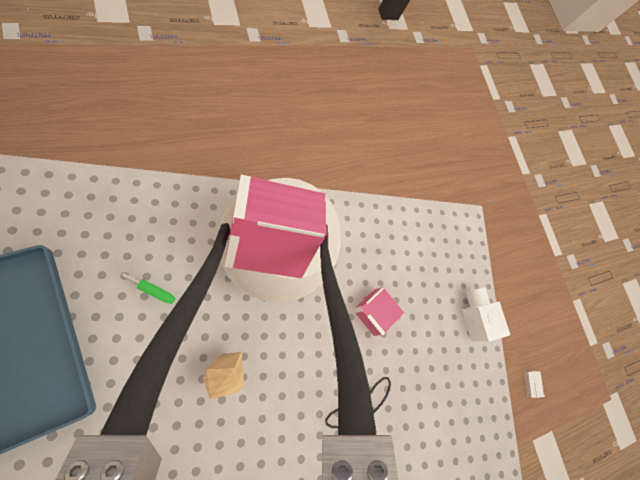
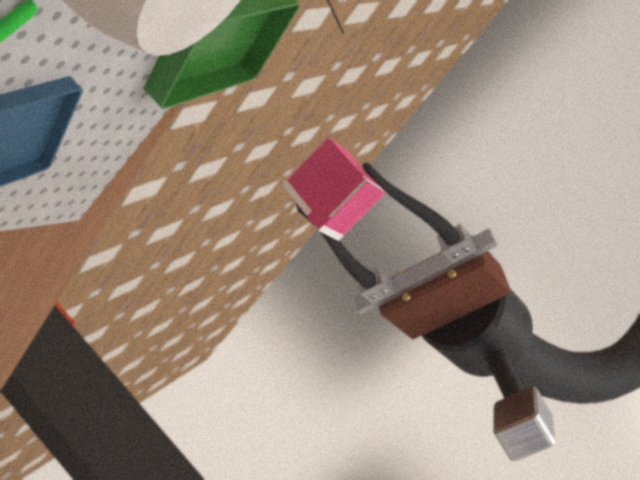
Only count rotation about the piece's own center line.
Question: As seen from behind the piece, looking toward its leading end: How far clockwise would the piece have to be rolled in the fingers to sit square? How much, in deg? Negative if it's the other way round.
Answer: -18
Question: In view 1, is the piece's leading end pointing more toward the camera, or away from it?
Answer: Away
